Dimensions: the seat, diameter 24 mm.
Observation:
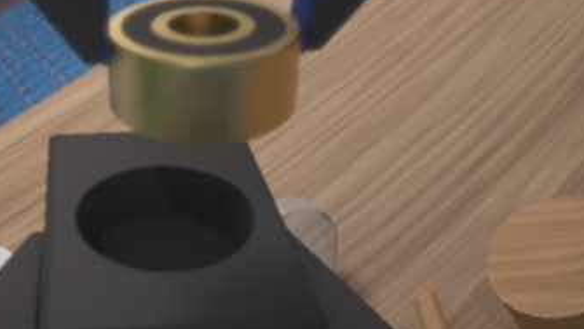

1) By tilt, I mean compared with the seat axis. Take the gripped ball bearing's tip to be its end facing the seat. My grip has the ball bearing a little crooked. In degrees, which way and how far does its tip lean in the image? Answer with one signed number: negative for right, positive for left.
-1.7°

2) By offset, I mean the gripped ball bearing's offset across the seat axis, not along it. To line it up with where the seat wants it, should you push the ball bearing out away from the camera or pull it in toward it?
Pull in

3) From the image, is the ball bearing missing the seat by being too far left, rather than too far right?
No
